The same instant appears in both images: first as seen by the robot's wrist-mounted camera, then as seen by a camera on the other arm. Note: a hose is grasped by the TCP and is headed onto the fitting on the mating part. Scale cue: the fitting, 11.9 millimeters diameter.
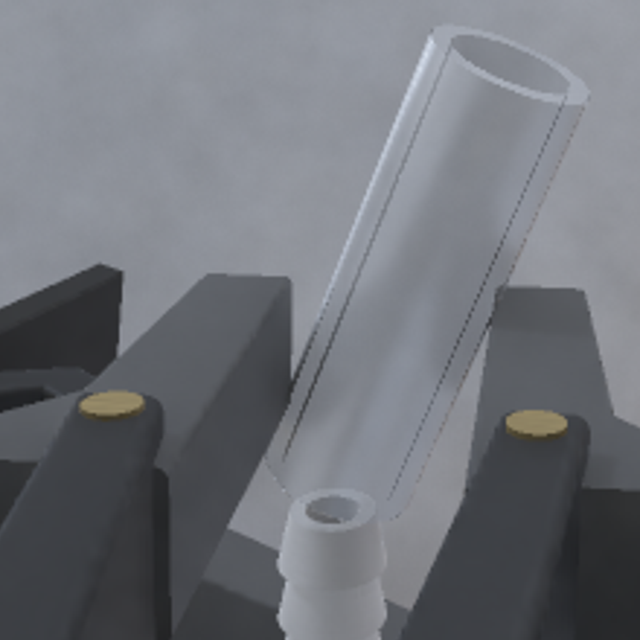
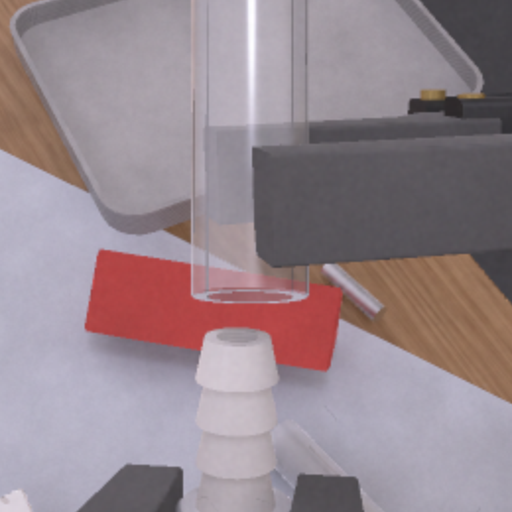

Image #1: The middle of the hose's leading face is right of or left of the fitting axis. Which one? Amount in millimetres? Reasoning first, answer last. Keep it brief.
Leading end at (338, 473), fitting at (332, 509)
Gap along the axis ≈ 5.4 mm
Pushed straight on, it lands at (338, 519)
Its miss has a component of 5.8 px right
Scale that way ≈ 9.37 px/mm
Offset = 5.8 / 9.37 = 0.6 mm
Answer: Right, 0.6 mm

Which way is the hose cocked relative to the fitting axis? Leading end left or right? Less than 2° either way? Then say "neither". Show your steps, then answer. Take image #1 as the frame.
Leading end at (338, 473)
30 mm back along its center line: (440, 231)
If it were straight, that would be at (338, 201)
The difference has a component of 100.7 px right
At about 9.99 px/mm, that's 100.7 / 9.99 = 10.1 mm
Its tail end leans asin(10.1 / 30) = 20° that way, so its leading end points left
Answer: Left

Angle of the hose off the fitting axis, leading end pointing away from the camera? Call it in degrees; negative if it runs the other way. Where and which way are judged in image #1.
8

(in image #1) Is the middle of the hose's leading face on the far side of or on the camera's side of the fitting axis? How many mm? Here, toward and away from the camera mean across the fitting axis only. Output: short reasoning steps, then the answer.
Image #1: leading end at (338, 473), fitting at (332, 509)
Image #2: leading end at (250, 297), fitting at (237, 336)
Let g be the gap along the axis, d the offset away from image #1's camera, and s the offset to the right in image #1
s ≈ 0.6 mm
In image #1 it looks 3.7 mm out along the axis: 0.88 g + 0.48 d = 3.7
In image #2 it looks 1.7 mm across the axis (right is positive): -0.92 d - 0.39 s = 1.7
Solving: g = 5.4 mm, d = -2.1 mm
Answer: Camera's side, 2.1 mm

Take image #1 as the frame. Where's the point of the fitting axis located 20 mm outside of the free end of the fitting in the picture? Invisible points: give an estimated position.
(332, 336)

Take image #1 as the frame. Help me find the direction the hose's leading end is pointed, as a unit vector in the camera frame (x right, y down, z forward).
[-0.37, 0.88, 0.31]

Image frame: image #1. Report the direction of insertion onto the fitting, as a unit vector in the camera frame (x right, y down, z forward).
[-0.03, 0.97, 0.23]

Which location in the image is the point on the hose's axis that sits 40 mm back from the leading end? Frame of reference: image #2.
(249, 16)

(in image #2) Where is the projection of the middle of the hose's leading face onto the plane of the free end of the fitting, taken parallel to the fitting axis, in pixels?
(249, 334)

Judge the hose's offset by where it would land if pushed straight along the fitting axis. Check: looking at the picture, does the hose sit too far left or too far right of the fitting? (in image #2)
Too far right

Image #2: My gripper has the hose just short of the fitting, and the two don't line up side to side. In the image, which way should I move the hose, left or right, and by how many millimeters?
Left, 1.7 mm
